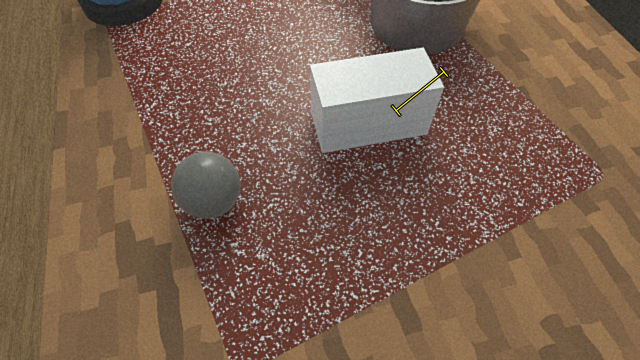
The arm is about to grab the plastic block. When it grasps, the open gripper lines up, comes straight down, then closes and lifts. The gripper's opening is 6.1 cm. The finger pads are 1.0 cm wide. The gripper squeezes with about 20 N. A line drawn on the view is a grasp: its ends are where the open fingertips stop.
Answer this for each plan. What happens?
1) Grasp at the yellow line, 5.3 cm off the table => It slips out as the fingers close.
